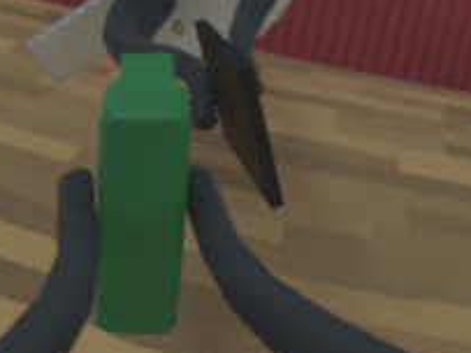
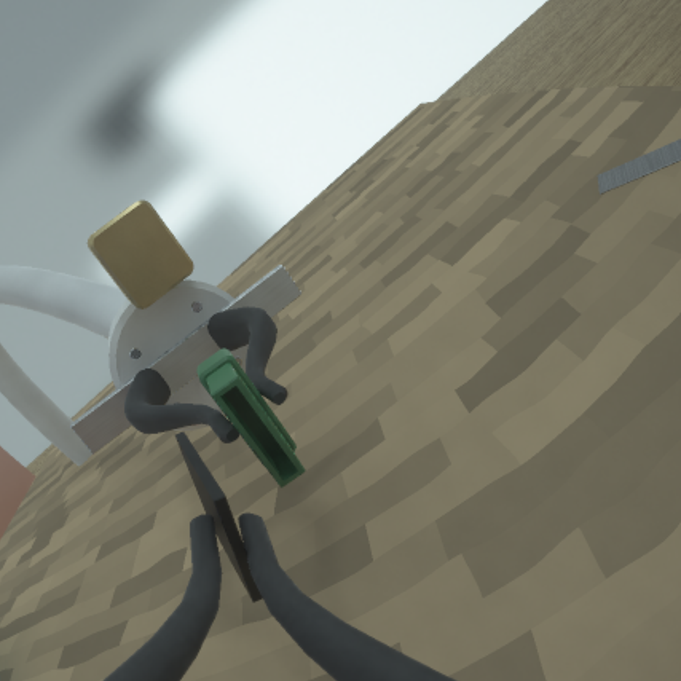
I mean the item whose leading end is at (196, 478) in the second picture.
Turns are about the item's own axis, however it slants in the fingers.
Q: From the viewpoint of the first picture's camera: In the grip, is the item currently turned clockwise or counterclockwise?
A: clockwise

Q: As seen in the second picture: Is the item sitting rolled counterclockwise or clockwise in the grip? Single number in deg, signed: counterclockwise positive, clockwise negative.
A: +20

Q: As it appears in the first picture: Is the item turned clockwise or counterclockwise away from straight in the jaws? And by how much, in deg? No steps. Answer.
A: clockwise, 20°

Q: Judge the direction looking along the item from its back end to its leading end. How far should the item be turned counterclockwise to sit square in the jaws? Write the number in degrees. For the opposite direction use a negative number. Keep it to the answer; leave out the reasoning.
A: -20
